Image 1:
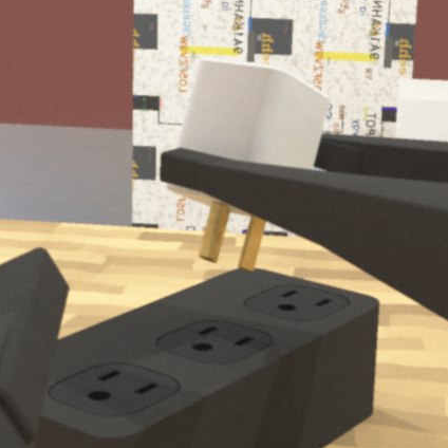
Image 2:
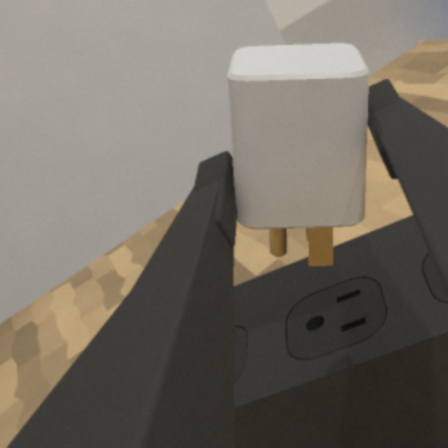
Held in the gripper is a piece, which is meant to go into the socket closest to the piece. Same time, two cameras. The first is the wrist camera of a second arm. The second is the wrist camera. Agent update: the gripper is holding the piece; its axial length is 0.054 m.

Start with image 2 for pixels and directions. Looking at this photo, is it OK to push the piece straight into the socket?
Not yet. Swing the piece's tail end 23° left and 5° away from the camera, pivoting on its lower end. Then guide it straight in.
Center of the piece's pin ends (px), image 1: (217, 262)
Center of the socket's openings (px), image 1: (215, 341)
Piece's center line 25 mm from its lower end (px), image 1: (240, 176)
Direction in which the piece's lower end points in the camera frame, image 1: [-0.26, 0.96, -0.10]
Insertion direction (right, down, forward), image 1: [-0.02, 0.97, 0.24]
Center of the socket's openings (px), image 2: (334, 316)
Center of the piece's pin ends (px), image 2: (300, 252)
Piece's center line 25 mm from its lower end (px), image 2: (298, 168)
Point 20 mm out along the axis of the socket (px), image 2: (304, 262)
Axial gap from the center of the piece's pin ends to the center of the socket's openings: 23.2 mm
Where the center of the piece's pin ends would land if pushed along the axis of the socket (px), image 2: (334, 315)
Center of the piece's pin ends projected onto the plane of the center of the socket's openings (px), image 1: (215, 340)
